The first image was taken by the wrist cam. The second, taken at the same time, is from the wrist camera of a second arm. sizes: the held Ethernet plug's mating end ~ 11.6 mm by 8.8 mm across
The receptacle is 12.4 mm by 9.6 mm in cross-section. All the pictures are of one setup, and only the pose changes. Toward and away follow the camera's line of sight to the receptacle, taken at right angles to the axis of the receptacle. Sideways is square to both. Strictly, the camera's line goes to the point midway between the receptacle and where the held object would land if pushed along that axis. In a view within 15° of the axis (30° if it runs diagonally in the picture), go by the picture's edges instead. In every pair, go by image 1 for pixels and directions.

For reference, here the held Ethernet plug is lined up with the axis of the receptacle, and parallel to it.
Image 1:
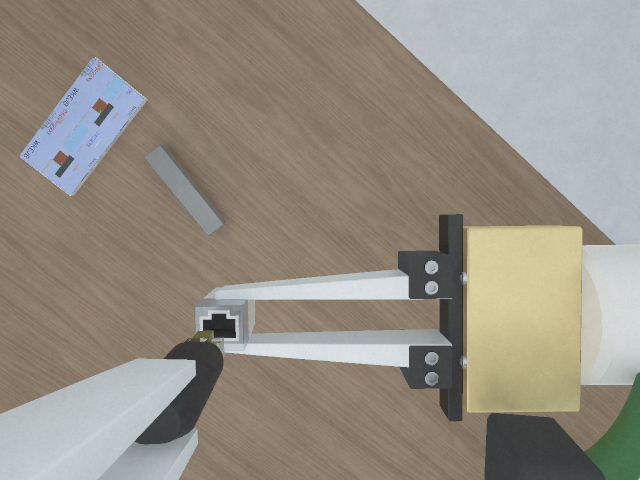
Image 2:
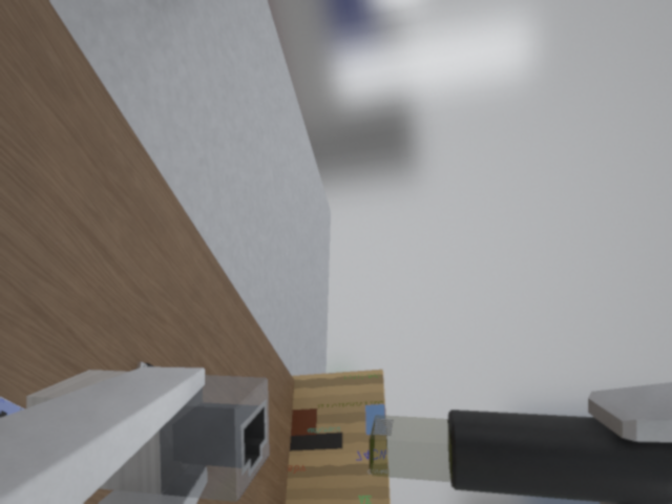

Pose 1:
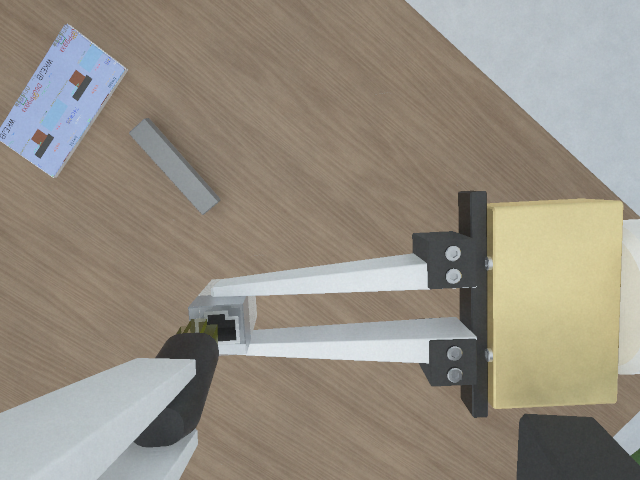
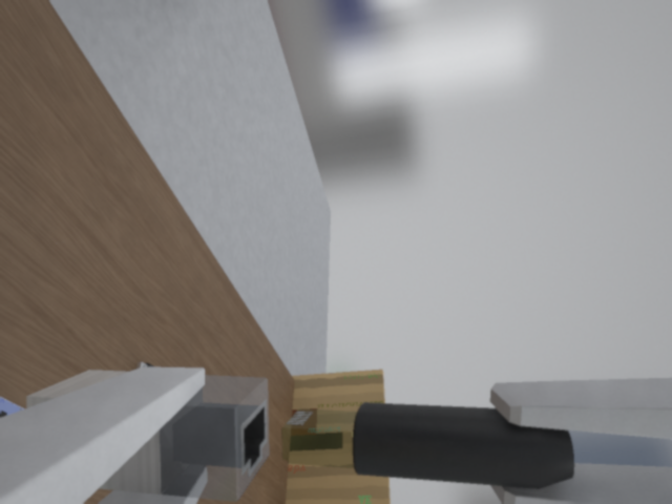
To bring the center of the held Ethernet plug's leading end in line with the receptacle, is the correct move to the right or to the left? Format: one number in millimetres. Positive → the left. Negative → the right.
-4.6
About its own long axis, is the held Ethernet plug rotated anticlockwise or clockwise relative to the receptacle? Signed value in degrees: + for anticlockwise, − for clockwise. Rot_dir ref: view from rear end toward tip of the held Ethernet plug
-2
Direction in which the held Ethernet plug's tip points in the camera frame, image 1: [-0.10, -0.14, 0.98]

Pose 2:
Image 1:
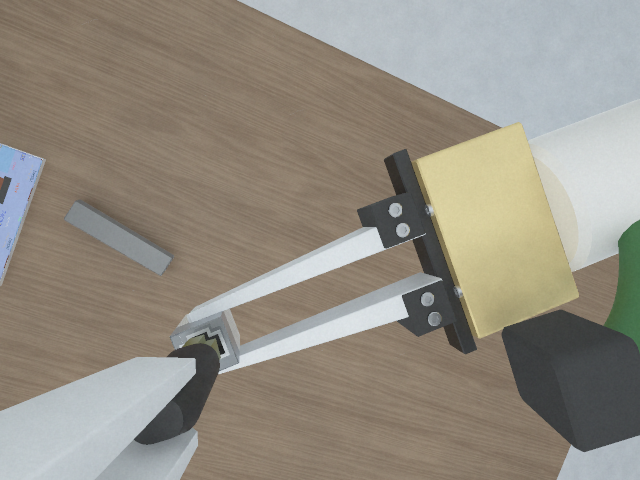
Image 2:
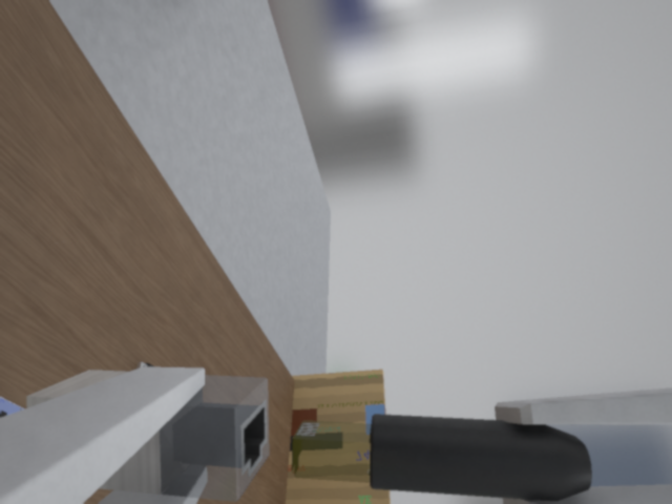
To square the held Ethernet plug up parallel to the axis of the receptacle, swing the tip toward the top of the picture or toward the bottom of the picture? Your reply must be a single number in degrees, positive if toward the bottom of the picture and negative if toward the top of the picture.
0
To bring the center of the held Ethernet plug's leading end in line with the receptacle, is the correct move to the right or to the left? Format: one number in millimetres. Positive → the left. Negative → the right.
-0.4
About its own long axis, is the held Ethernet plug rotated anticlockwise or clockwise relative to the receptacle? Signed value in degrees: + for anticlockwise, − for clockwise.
-6
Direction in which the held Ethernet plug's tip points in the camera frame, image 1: [-0.09, -0.01, 1.00]
